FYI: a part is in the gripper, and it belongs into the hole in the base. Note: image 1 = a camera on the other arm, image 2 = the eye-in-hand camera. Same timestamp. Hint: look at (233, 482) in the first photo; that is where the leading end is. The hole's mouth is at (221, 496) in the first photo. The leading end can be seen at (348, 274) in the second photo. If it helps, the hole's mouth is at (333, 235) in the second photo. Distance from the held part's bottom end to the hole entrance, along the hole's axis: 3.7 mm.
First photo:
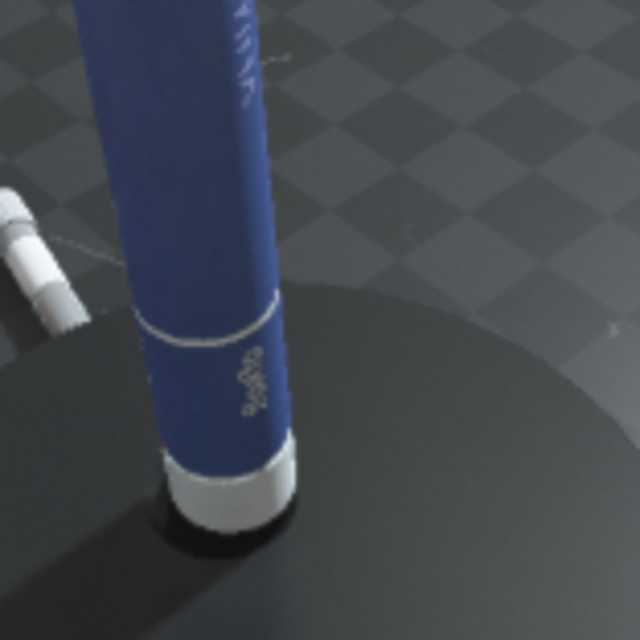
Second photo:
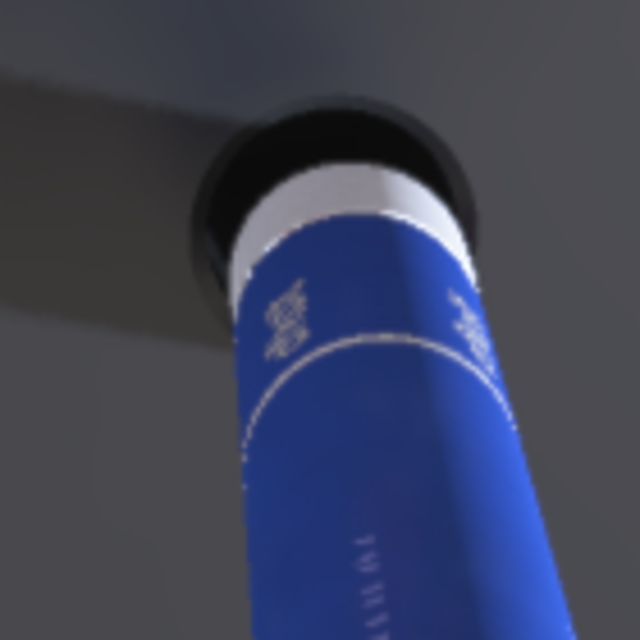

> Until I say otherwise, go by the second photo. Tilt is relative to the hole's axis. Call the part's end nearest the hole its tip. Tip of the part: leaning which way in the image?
Right
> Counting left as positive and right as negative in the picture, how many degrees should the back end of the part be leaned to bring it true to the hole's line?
-3°
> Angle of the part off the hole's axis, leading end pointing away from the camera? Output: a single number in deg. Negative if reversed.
1
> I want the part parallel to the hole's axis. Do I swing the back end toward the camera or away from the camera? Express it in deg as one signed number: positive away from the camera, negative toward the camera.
1
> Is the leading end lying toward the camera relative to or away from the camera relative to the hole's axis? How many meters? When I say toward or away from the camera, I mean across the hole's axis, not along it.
0.0018 m away
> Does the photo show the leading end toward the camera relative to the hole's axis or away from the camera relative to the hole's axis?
Away
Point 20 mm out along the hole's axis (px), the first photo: (213, 399)
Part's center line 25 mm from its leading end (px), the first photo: (215, 360)
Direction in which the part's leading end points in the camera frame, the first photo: [0.09, 0.67, 0.73]
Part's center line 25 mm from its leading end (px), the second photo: (369, 397)
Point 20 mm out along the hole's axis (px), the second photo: (365, 328)
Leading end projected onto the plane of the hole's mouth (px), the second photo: (343, 258)
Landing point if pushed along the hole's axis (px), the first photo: (234, 499)
